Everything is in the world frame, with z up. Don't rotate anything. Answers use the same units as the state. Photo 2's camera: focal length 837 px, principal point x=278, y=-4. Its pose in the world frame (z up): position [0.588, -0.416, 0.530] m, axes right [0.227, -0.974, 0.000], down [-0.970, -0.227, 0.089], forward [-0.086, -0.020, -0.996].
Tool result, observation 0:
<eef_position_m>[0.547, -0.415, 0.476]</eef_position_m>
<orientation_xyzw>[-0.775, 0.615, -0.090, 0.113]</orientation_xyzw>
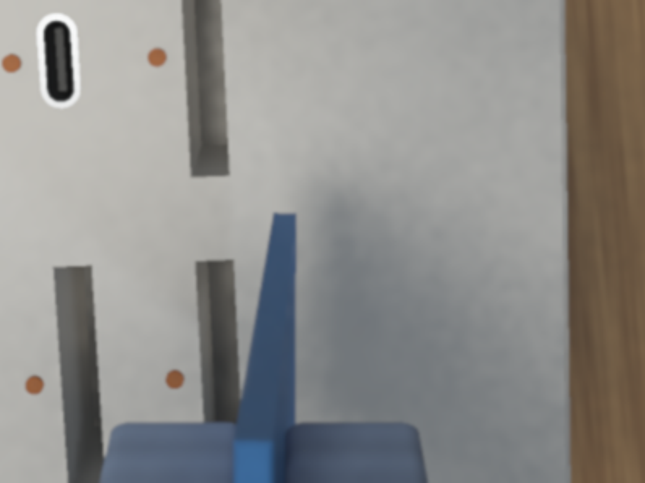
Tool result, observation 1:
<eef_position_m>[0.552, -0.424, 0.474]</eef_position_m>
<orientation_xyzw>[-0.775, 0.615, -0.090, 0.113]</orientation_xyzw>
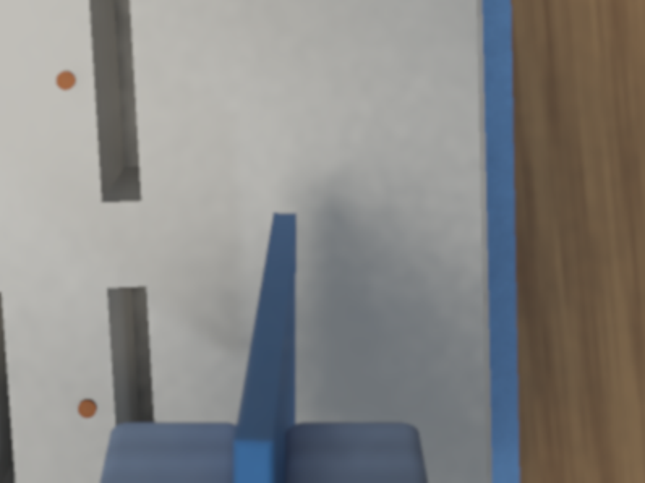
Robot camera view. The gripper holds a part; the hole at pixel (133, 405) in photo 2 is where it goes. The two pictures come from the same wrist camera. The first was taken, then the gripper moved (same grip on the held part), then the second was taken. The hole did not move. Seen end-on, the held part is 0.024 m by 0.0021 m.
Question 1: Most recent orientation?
[-0.775, 0.615, -0.090, 0.113]

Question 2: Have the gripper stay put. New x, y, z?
[0.552, -0.424, 0.474]

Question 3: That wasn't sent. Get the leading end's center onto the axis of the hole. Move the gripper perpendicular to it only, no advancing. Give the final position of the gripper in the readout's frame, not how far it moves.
[0.536, -0.411, 0.474]

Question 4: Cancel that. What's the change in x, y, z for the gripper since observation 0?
[0.005, -0.009, -0.002]
